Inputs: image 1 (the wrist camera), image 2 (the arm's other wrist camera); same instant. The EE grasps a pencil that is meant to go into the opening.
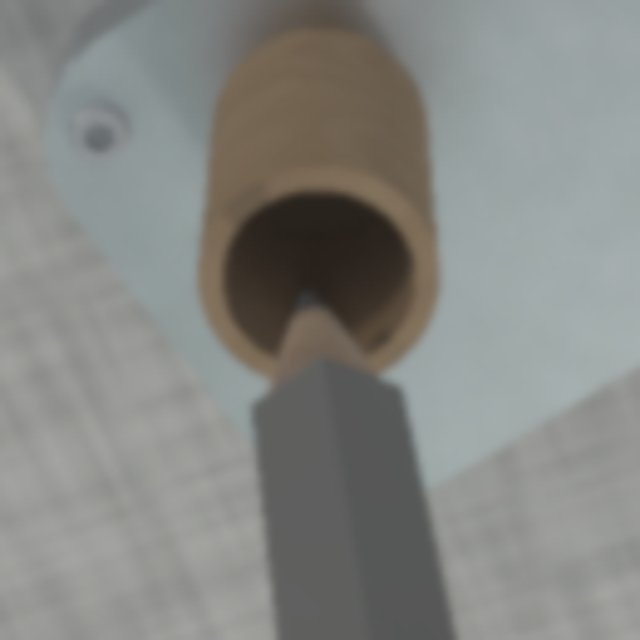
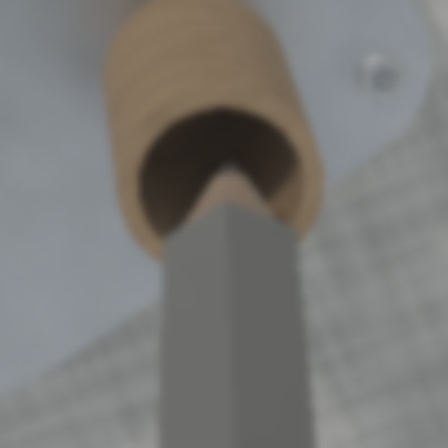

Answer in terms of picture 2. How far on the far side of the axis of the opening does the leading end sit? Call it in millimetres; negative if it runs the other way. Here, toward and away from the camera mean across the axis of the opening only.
-1.1

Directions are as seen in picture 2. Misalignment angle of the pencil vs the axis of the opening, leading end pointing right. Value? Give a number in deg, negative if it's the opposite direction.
4

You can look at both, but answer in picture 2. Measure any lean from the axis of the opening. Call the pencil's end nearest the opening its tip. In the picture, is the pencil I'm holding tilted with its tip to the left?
No
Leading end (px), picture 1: [308, 299]
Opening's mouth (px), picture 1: [318, 280]
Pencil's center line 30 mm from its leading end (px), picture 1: [344, 523]
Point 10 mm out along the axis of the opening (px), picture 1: [318, 348]
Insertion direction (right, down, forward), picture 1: [0.00, -0.48, 0.88]
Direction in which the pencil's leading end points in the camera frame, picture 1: [-0.08, -0.47, 0.88]
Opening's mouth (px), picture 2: [220, 185]
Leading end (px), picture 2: [229, 170]
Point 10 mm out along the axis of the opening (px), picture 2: [232, 233]
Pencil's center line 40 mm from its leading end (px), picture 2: [238, 401]
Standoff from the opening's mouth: 0.2 mm
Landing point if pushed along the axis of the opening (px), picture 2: [229, 169]
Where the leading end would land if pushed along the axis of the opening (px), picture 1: [308, 298]

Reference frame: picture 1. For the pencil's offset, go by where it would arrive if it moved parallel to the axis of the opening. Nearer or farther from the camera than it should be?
farther

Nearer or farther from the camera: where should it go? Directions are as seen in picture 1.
nearer

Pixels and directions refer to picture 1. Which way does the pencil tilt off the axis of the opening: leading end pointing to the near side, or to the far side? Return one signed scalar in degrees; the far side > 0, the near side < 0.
0
